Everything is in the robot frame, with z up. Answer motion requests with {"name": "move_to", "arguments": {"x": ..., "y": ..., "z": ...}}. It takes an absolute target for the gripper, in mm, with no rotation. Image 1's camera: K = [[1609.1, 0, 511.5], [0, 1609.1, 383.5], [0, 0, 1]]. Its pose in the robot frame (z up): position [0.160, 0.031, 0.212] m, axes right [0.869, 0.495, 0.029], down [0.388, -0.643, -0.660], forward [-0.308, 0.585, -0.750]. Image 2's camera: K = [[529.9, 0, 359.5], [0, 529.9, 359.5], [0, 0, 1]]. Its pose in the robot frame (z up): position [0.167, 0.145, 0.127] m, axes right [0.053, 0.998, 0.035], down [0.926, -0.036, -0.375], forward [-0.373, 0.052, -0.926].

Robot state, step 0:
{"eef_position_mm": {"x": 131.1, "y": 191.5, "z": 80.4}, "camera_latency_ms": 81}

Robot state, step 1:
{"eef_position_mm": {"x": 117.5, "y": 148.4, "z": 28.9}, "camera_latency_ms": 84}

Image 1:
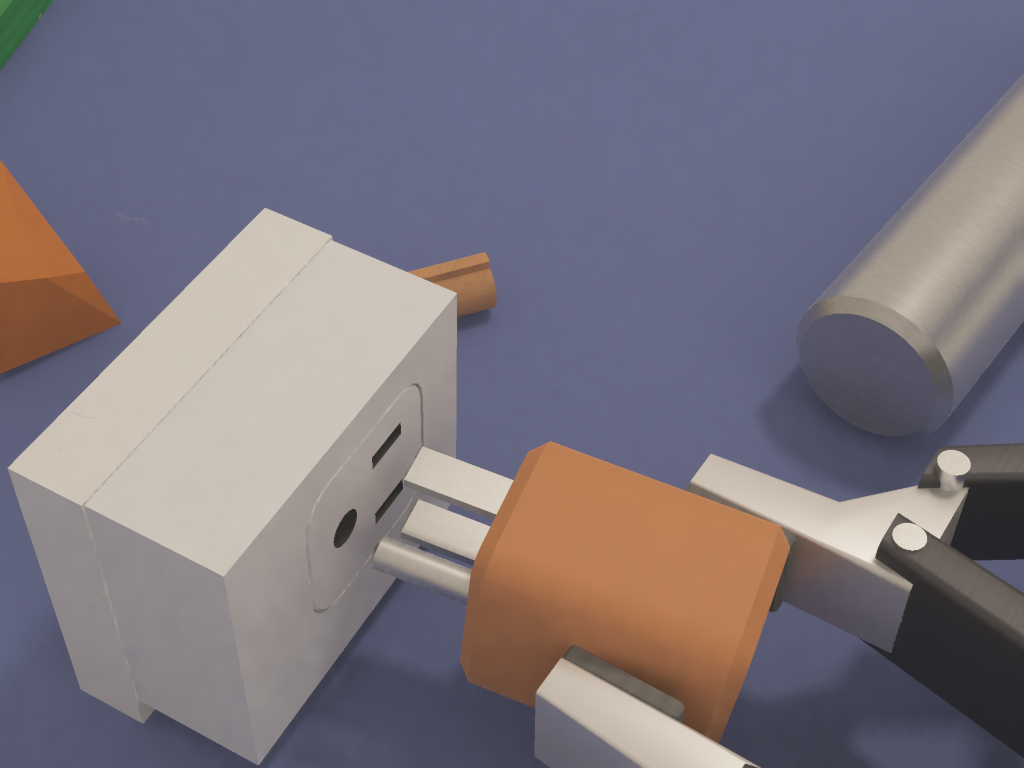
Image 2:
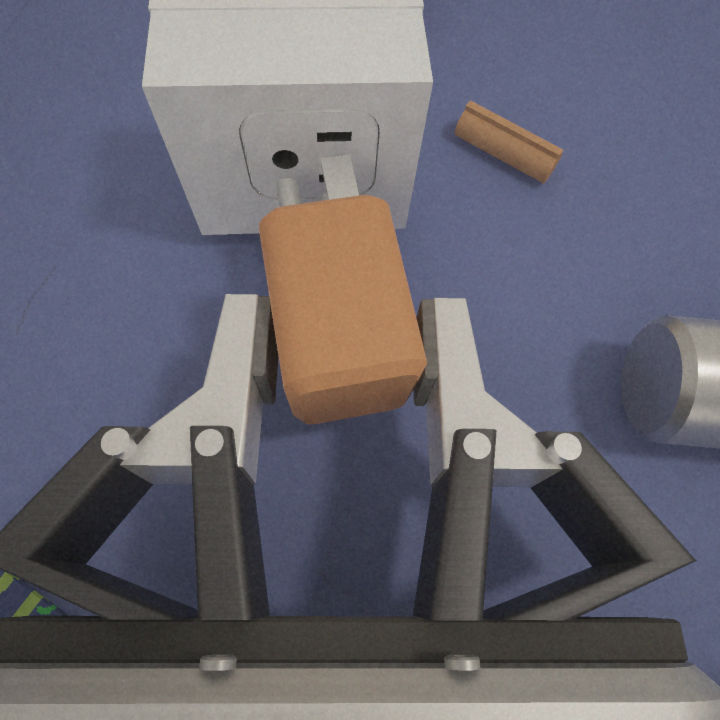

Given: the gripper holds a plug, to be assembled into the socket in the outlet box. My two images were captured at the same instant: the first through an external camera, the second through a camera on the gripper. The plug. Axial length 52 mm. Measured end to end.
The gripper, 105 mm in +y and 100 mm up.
{"name": "move_to", "arguments": {"x": 117.5, "y": 253.4, "z": 128.9}}
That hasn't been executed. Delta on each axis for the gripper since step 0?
{"x": -13.6, "y": -43.1, "z": -51.5}
